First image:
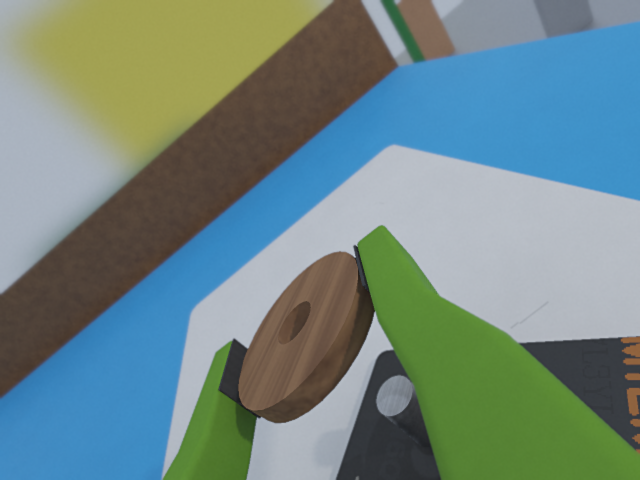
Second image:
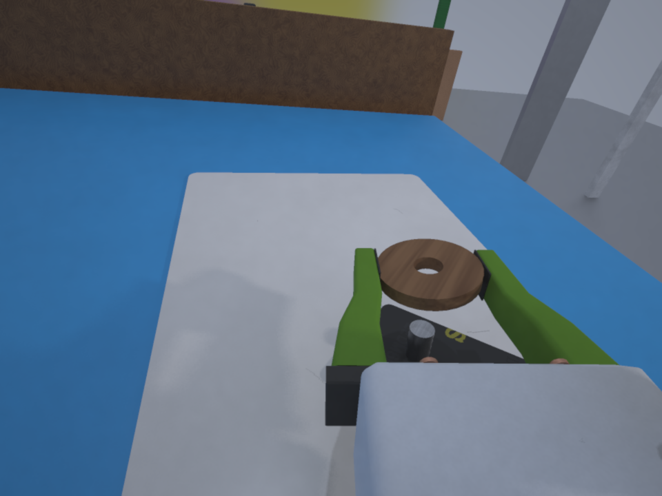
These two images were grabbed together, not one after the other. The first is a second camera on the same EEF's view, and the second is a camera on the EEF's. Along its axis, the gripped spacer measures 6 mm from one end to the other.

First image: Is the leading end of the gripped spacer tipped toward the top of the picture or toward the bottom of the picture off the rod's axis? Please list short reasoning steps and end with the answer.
Leading end at (313, 335)
10 mm back along its center line: (282, 314)
If it were straight, that would be at (285, 311)
The difference has a component of 3.7 px toward the bottom of the picture
At about 4.15 px/mm, that's 3.7 / 4.15 = 0.9 mm
Its tail end leans asin(0.9 / 10) = 5° that way, so its leading end points toward the top of the picture
Final answer: Up
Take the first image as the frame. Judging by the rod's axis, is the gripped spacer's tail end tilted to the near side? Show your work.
Leading end at (313, 335)
10 mm back along its center line: (282, 314)
If it were straight, that would be at (285, 311)
The difference has a component of 0.8 px to the far side
At about 1.63 px/mm, that's 0.8 / 1.63 = 0.5 mm
Its tail end leans asin(0.5 / 10) = 3° that way, so its leading end points to the near side
Final answer: No
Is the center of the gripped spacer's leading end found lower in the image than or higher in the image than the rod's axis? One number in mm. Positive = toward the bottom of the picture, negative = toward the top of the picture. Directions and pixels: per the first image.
+2.3
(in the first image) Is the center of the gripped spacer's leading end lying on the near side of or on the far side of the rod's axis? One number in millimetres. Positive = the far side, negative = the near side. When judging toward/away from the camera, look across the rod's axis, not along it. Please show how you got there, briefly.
The first image: leading end at (313, 335), rod at (393, 395)
The second image: leading end at (427, 277), rod at (422, 328)
Let g be the gap along the axis, d the offset away from the first image's camera, and s the offset downward in the first image
s ≈ 2.3 mm
In the first image it looks 23.3 mm out along the axis: 0.73 g + 0.69 d - 0.01 s = 23.3
In the second image it looks -2.4 mm across the axis (right is positive): -0.76 d - 0.65 s = -2.4
Solving: g = 30.8 mm, d = 1.2 mm
Final answer: +1.2
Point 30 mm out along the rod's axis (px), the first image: (323, 332)
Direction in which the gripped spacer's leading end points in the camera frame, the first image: [0.74, 0.60, 0.29]
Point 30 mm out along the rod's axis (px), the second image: (432, 278)
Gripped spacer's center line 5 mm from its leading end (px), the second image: (428, 267)
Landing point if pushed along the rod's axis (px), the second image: (416, 328)
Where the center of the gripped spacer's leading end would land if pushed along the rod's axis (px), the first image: (386, 399)
